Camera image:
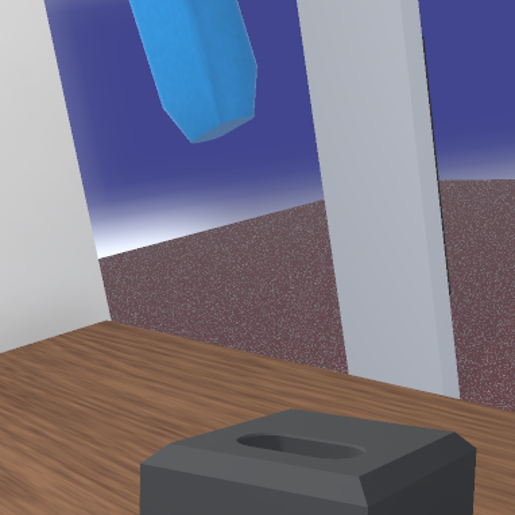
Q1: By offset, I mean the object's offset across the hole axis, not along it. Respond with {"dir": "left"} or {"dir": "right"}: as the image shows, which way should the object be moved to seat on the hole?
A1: {"dir": "right"}
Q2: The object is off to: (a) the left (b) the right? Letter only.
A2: a
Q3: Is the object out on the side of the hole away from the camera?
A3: No
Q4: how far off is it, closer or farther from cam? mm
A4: closer, 8 mm
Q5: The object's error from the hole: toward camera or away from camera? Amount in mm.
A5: Toward camera, 8 mm.
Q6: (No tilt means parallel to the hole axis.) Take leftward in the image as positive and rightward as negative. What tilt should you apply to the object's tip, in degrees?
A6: 19°
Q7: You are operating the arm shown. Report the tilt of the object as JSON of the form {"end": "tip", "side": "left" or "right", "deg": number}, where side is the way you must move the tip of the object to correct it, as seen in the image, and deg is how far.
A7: {"end": "tip", "side": "left", "deg": 19}
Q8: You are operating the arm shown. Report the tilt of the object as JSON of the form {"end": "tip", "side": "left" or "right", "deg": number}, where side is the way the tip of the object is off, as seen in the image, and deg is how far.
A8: {"end": "tip", "side": "right", "deg": 19}
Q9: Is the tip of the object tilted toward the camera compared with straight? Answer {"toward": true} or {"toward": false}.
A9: {"toward": true}
